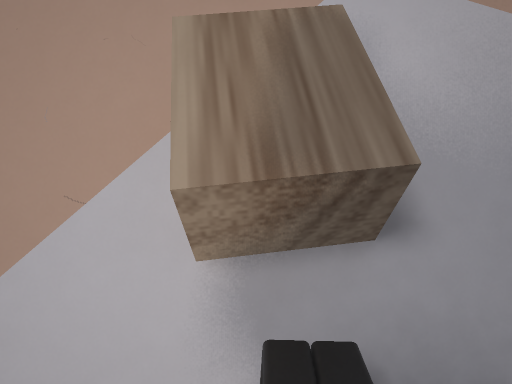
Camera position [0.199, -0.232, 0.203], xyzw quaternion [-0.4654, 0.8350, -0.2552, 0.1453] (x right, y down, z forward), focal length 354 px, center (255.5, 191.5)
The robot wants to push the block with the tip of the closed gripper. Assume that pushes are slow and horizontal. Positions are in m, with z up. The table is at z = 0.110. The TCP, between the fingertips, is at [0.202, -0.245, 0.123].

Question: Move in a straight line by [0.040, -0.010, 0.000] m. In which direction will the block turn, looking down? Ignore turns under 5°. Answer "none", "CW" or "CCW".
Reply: CW

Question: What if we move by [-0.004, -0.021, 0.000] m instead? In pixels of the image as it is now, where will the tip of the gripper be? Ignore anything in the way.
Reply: [397, 333]
